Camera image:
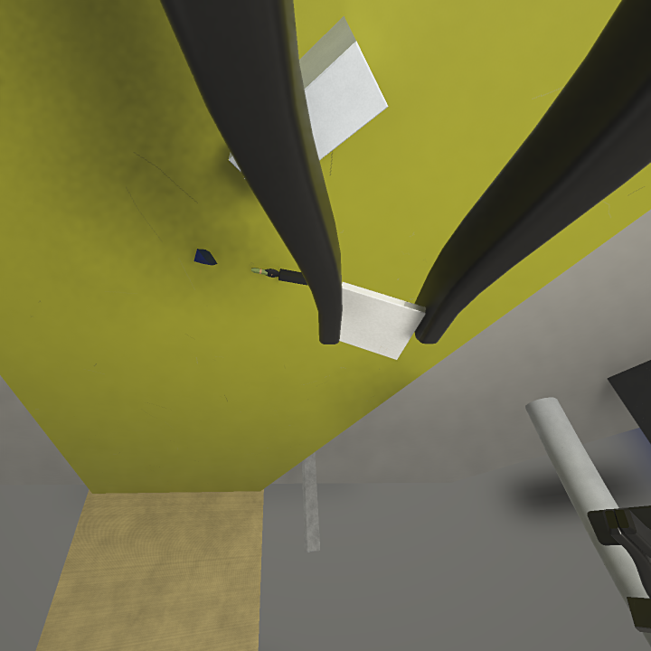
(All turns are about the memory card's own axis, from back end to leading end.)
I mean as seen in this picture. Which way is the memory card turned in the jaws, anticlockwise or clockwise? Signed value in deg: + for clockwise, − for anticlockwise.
20

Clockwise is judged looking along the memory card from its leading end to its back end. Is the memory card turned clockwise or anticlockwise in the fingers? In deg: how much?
anticlockwise, 20 deg
